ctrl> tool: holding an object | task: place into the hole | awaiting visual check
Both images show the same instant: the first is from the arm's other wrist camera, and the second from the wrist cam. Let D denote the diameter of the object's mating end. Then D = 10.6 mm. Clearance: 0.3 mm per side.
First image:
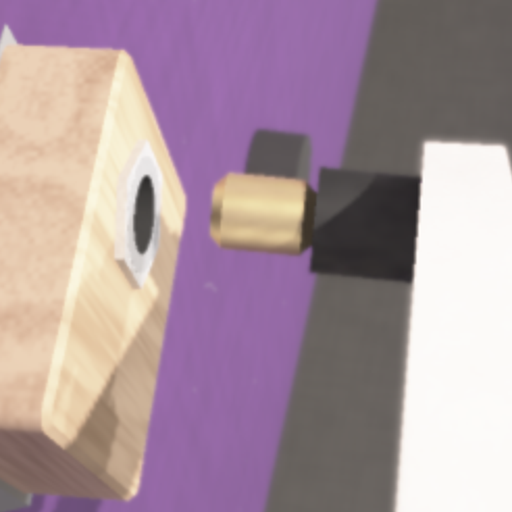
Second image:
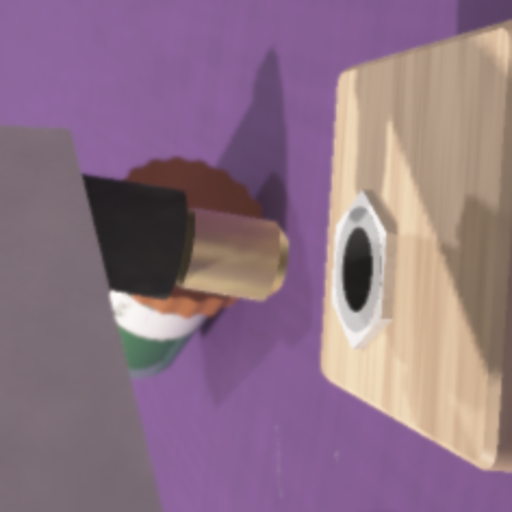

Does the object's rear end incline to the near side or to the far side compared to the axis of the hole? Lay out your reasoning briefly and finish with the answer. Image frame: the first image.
If it were straight, the object would be seen about 79° from end-on
It's seen about 85° from end-on
Its rear end leans 85 - 79 = 6° to the far side, so its tip points to the near side
=> Far side

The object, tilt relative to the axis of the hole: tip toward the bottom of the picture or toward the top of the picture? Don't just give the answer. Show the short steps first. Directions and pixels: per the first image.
Tip at (213, 209)
20 mm back along its center line: (357, 223)
If it were straight, that would be at (357, 217)
The difference has a component of 6.1 px toward the bottom of the picture
At about 7.23 px/mm, that's 6.1 / 7.23 = 0.8 mm
Its rear end leans asin(0.8 / 20) = 2° that way, so its tip points toward the top of the picture
=> Up

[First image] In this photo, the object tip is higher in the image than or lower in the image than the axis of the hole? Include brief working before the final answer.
Tip at (213, 209), hole at (144, 214)
Gap along the axis ≈ 9.5 mm
Pushed straight in, it lands at (146, 205)
Its miss has a component of 9.1 px toward the top of the picture
Scale that way ≈ 7.2 px/mm
Offset = 9.1 / 7.2 = 1.3 mm
=> Higher

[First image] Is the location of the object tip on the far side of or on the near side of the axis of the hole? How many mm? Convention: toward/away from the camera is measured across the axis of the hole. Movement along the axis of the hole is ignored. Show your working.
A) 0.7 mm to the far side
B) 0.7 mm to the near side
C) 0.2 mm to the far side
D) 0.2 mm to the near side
The first image: tip at (213, 209), hole at (144, 214)
The second image: tip at (279, 263), hole at (357, 269)
Let g be the gap along the axis, d the offset away from the first image's camera, and s the offset downward in the first image
s ≈ -1.3 mm
In the first image it looks 9.4 mm out along the axis: 0.97 g + 0.26 d = 9.4
In the second image it looks -0.2 mm across the axis (down is positive): -0.93 d - 0.37 s = -0.2
Solving: g = 9.5 mm, d = 0.7 mm
=> A
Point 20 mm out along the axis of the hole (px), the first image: (287, 223)
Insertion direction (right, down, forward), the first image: [-1.00, -0.06, 0.07]
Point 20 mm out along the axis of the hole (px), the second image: (201, 260)
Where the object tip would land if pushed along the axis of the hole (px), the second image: (353, 267)
